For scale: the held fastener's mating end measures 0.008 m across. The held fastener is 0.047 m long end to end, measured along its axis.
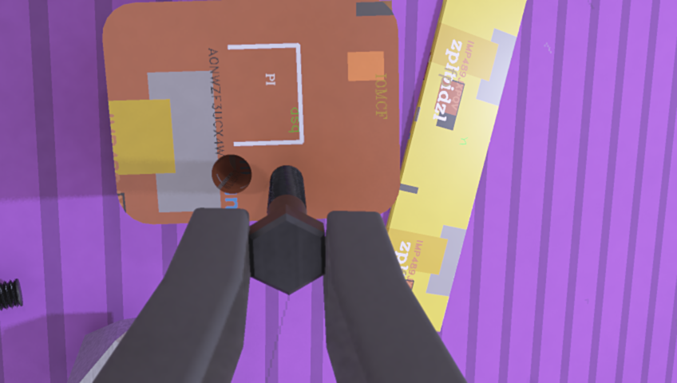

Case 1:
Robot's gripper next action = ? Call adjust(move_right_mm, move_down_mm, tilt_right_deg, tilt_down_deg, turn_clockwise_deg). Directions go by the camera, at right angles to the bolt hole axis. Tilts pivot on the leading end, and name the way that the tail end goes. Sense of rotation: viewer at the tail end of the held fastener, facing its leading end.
adjust(-13.0, -1.2, -3, -5, 0)
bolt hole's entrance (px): (231, 174)
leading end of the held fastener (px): (286, 180)
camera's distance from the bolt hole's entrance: 15.4 cm
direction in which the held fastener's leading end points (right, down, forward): [-0.08, -0.28, 0.96]
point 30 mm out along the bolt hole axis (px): (209, 199)
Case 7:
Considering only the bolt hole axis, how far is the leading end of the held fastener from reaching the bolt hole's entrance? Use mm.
Unclear when looking along the axis: about 0 to 10 mm. A side view would settle it.
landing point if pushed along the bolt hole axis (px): (287, 179)
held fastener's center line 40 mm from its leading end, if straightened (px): (273, 220)
